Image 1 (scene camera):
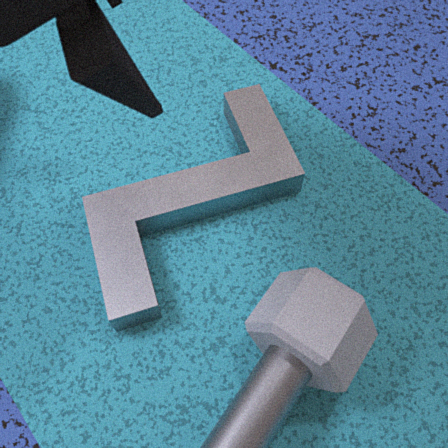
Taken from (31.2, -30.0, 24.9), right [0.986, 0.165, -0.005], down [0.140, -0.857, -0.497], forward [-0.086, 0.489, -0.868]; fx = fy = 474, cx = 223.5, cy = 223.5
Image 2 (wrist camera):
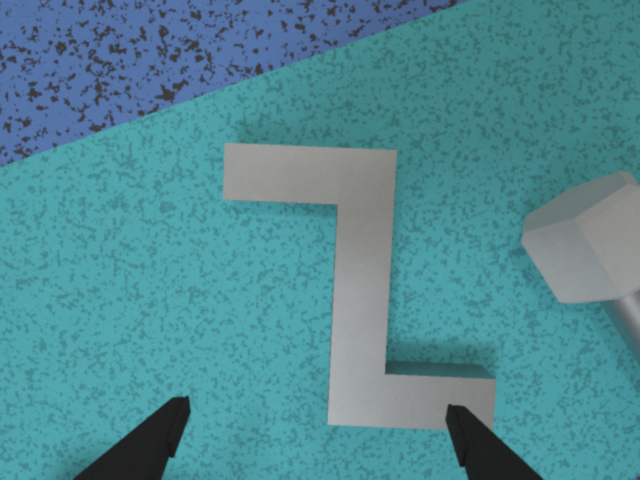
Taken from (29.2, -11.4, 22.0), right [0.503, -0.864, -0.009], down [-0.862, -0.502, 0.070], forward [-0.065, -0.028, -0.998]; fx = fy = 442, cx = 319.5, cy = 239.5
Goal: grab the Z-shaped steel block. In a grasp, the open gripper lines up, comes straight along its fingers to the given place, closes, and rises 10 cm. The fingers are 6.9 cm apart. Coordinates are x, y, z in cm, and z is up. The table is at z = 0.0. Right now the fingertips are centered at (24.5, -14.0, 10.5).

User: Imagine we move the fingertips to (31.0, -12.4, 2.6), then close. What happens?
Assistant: The fingers miss it, and close on air.

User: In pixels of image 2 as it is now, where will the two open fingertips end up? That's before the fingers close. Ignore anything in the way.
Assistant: (286, 181) and (444, 186)

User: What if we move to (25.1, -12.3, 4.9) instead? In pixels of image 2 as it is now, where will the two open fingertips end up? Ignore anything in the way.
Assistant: (203, 307) and (378, 312)

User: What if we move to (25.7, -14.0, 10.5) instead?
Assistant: (213, 367) and (471, 375)
